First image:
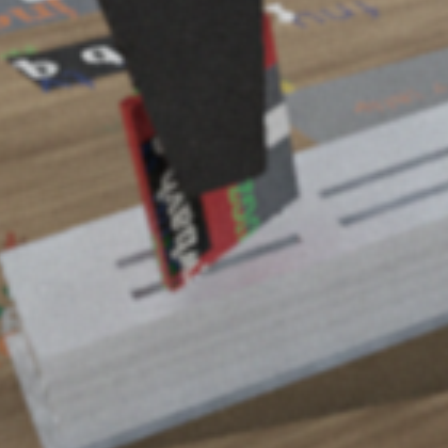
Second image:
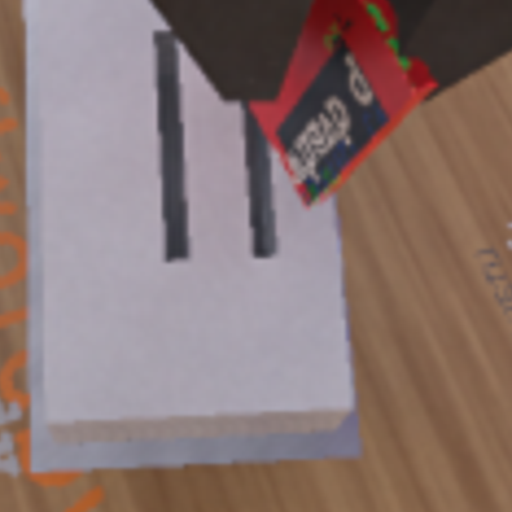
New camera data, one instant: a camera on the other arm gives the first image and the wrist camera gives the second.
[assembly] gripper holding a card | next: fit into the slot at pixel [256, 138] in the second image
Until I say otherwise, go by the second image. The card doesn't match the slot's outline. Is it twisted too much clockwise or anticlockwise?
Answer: anticlockwise
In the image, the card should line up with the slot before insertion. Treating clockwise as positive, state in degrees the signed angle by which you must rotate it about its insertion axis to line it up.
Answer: +24°
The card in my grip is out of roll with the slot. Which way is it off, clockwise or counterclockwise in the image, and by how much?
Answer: Counterclockwise, by 24°.
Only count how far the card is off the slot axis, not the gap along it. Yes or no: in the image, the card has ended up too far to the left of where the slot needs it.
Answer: Yes
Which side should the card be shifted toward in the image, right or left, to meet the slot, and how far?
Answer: Right, 0.7 mm
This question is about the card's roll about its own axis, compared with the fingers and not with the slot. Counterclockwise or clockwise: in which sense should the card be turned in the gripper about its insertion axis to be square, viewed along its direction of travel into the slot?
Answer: Clockwise
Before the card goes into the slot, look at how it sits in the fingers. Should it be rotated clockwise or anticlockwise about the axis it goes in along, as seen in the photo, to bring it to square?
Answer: It should be rotated clockwise.
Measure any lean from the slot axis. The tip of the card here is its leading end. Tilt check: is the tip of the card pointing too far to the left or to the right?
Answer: left
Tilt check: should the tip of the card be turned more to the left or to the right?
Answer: right
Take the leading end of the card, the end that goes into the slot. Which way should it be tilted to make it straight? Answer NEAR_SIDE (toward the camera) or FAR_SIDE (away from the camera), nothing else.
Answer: FAR_SIDE
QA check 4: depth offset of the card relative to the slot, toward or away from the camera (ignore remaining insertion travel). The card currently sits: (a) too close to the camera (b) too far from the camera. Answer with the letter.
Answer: b
